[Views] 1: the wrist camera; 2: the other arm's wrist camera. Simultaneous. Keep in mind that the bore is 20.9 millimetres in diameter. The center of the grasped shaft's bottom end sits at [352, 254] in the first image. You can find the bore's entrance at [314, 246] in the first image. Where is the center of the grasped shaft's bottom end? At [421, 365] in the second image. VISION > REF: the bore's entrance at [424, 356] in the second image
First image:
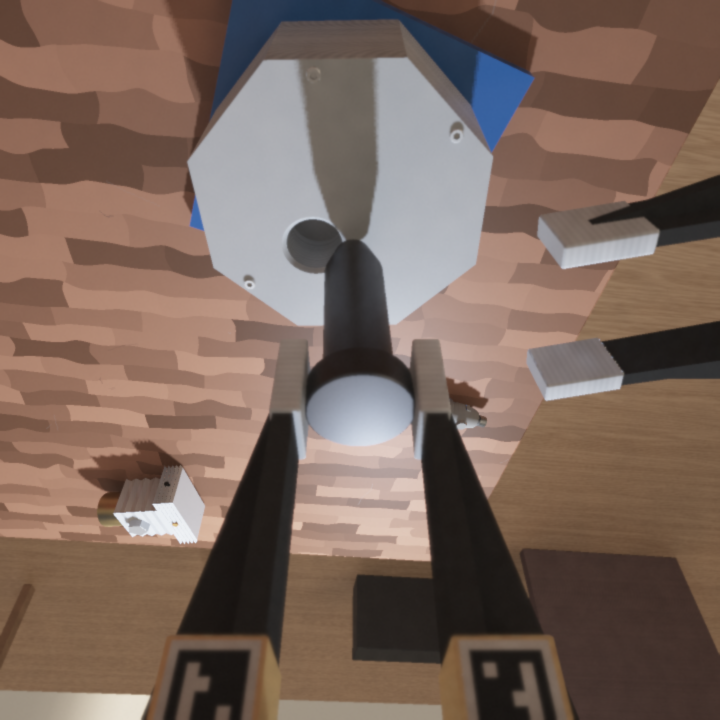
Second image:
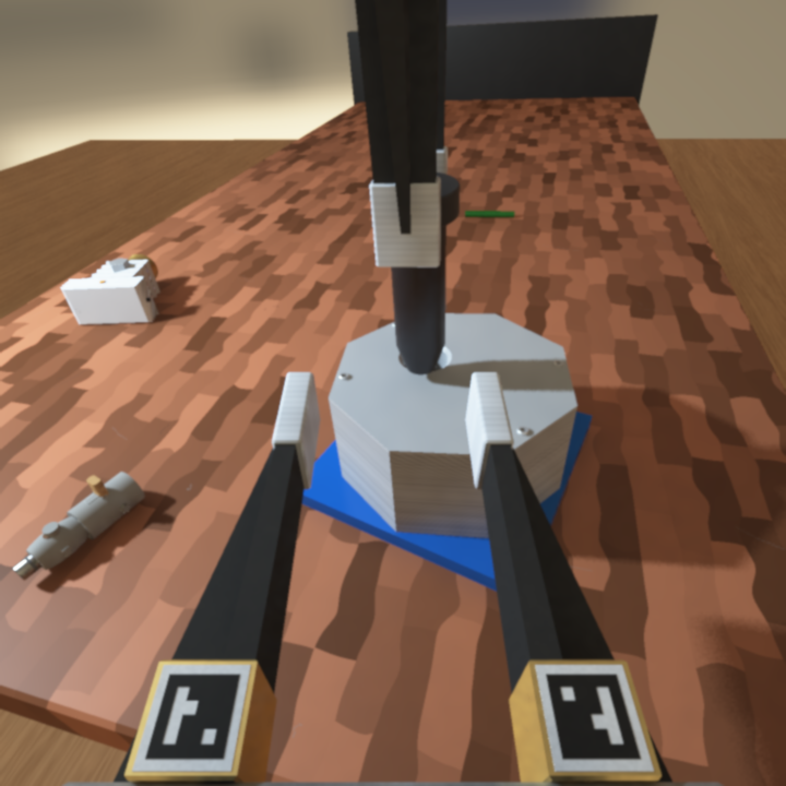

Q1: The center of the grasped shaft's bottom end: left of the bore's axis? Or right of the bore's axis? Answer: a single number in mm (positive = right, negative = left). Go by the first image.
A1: 14.2

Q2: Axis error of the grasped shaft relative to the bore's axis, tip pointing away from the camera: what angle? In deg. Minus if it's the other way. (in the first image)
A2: 0

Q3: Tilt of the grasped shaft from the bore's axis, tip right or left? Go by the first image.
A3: Left
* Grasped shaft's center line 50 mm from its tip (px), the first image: [357, 347]
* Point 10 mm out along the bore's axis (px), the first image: [312, 261]
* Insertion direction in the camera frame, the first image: [0.00, -0.69, 0.72]
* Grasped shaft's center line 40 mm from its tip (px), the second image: [418, 281]
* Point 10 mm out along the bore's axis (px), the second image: [424, 337]
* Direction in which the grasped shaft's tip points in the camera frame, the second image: [0.06, 0.76, 0.65]
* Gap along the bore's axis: 5.3 mm
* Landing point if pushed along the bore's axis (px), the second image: [421, 375]
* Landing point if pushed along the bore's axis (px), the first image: [353, 247]
